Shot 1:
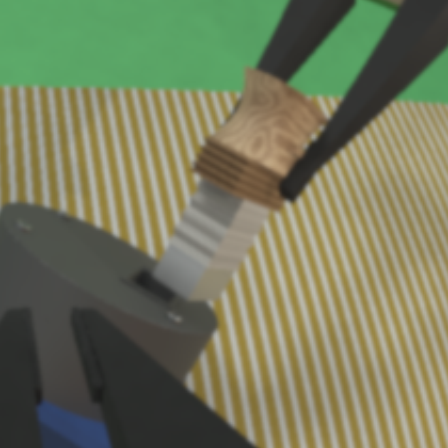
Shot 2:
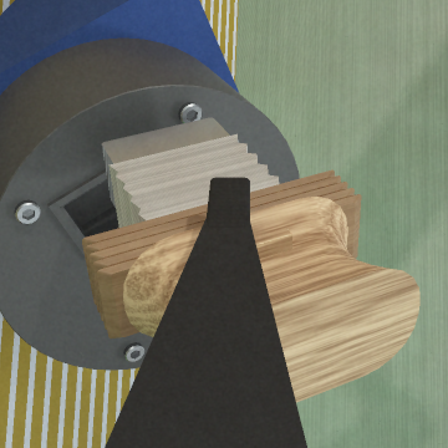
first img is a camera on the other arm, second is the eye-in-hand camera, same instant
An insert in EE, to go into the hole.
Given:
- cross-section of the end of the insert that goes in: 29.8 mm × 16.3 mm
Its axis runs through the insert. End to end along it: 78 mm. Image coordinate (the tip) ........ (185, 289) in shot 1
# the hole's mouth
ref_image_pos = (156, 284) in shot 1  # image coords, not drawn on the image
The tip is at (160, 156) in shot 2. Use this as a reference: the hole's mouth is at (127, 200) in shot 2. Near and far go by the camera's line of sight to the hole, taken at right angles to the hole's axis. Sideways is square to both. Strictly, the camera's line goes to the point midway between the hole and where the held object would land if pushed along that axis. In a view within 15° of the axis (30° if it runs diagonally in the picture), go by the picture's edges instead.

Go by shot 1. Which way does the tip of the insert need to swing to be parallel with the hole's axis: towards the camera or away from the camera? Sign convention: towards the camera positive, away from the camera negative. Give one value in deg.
-1.7
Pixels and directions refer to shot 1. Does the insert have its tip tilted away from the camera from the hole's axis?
no
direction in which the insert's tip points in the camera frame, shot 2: [-0.43, -0.50, 0.75]
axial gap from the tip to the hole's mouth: 7 mm
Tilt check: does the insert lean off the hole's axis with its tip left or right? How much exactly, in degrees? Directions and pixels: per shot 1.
0.5° right
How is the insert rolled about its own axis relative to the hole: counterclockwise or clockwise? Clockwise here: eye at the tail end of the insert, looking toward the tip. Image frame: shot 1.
clockwise
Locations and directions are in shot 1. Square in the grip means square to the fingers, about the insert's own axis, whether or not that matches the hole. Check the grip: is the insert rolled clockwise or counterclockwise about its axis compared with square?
counterclockwise
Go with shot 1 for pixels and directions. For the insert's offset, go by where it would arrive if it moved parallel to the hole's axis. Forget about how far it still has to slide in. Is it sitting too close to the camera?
Yes
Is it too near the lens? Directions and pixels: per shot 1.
Yes
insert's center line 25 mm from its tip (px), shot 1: (219, 228)
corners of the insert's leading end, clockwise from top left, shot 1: (152, 277), (184, 279), (216, 300), (186, 300)
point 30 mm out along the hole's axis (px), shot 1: (194, 215)
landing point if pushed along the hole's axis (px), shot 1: (176, 306)
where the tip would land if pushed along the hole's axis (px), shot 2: (151, 144)
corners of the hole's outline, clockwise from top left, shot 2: (64, 208), (161, 149), (185, 193), (94, 250)
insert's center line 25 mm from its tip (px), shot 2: (195, 203)
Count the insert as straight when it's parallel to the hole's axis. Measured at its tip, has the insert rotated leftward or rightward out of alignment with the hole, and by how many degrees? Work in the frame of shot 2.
Rightward, 1.7°
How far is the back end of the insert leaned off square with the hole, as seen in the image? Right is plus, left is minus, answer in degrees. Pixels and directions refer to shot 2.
-1.7°
